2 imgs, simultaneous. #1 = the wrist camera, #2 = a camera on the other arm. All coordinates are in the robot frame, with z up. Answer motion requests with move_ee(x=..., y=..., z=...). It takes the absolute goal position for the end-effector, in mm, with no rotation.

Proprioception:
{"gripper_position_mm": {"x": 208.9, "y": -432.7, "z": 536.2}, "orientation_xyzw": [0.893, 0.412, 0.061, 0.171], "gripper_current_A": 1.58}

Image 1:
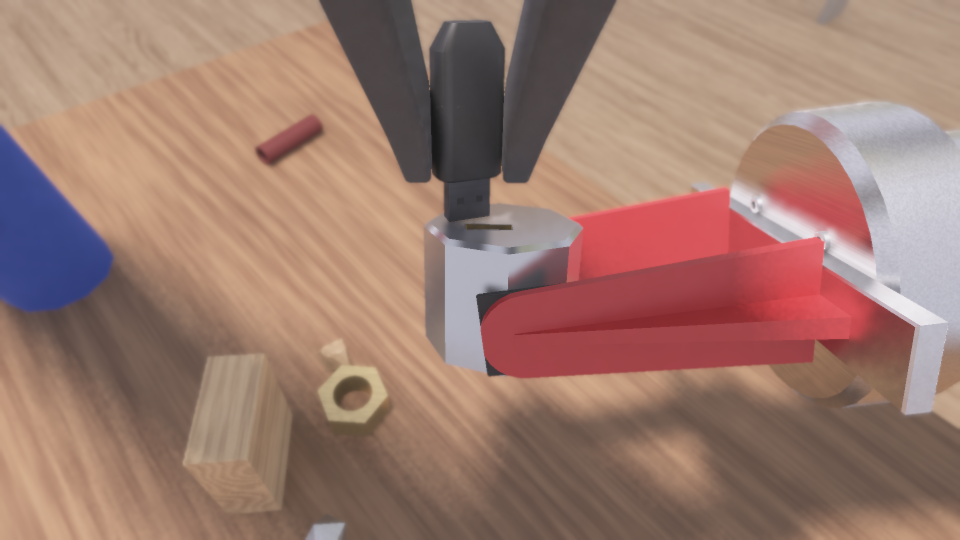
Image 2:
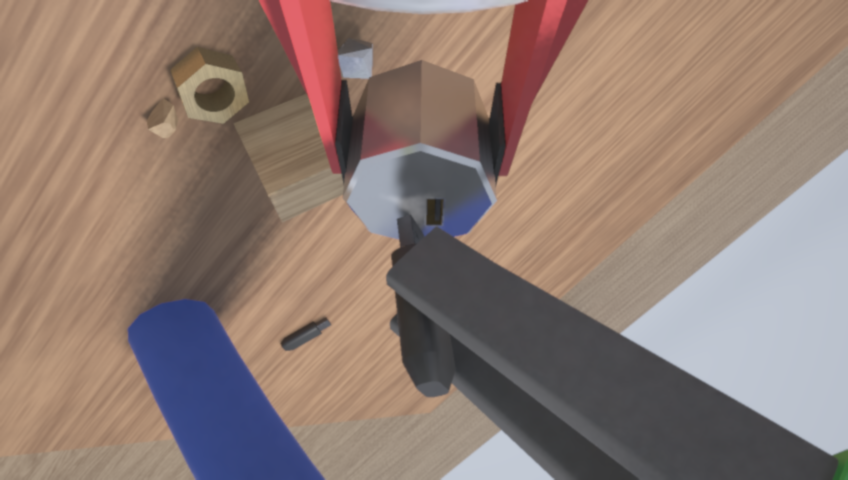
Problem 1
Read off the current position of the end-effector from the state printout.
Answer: {"x": 208.9, "y": -432.7, "z": 536.2}
